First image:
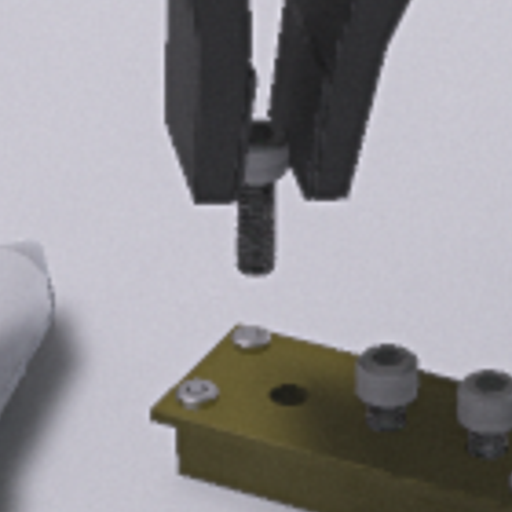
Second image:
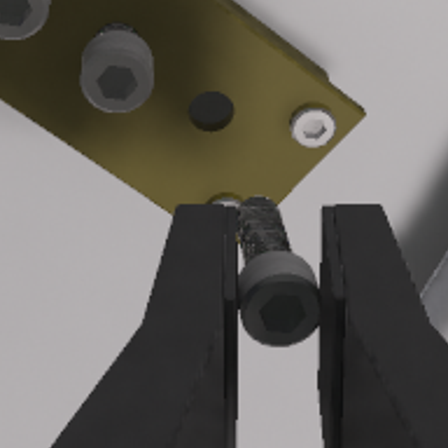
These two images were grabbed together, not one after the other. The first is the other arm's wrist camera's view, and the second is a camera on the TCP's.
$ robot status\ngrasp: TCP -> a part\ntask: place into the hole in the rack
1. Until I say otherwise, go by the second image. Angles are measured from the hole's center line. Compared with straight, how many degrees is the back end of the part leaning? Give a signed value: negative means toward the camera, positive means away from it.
-6°

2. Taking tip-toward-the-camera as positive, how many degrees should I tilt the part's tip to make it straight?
6 degrees

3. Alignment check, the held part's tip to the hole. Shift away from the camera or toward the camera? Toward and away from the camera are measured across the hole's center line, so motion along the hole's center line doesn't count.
toward

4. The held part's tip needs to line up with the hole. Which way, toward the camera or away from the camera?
toward

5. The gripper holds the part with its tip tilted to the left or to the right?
The tip is tilted to the left.

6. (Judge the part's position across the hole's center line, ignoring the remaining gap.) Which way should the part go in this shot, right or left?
It should go left.

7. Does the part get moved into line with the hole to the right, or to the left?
left
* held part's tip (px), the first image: (256,266)
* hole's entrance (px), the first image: (288,395)
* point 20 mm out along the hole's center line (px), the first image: (289,283)
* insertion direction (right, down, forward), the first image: [-0.05, 0.85, 0.52]
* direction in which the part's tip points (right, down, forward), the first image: [-0.07, 0.78, 0.62]
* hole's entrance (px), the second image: (211,111)
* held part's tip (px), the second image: (257,216)
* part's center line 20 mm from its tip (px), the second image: (278,296)
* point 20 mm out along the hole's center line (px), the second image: (221,188)
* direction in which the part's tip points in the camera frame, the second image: [-0.11, -0.36, 0.93]
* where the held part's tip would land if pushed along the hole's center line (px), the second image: (243,131)
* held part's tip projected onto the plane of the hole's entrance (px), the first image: (256,387)

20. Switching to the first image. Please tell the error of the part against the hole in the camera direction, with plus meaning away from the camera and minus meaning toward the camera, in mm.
+2.1 mm

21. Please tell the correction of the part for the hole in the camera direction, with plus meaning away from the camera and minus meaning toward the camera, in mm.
-2.1 mm
